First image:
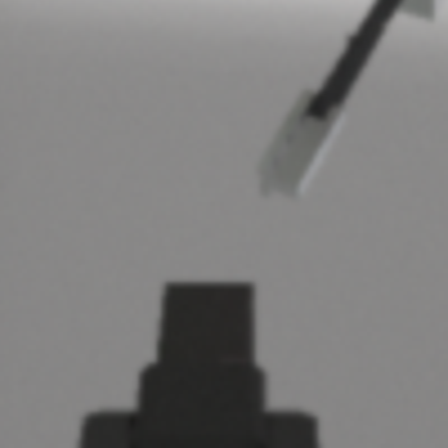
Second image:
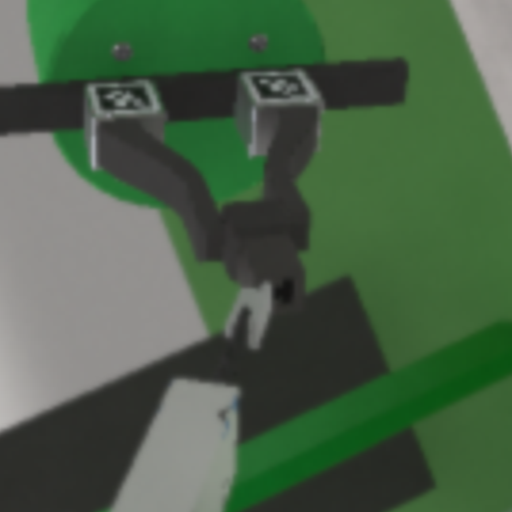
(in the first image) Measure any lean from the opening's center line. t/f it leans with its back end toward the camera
true
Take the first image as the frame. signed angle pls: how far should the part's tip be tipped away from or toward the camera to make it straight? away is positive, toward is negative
-11.4°
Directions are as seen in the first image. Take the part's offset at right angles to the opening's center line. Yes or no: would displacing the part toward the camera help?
No
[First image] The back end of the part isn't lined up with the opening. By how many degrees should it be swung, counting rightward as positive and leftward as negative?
-24.6°
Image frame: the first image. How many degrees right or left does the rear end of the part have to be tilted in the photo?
24.6° left.
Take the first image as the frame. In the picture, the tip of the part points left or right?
left
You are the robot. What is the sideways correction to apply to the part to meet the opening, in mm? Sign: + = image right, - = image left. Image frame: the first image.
-7.5 mm
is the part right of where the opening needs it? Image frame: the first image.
yes
